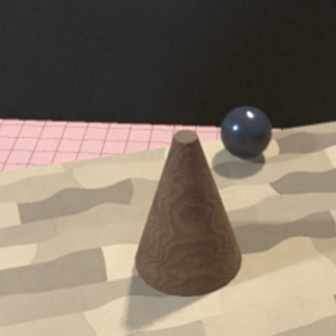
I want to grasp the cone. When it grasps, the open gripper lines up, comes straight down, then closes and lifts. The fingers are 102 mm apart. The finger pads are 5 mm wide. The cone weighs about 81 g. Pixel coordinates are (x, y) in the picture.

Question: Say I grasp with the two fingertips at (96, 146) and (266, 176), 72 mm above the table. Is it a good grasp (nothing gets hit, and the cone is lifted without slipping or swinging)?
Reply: Yes.
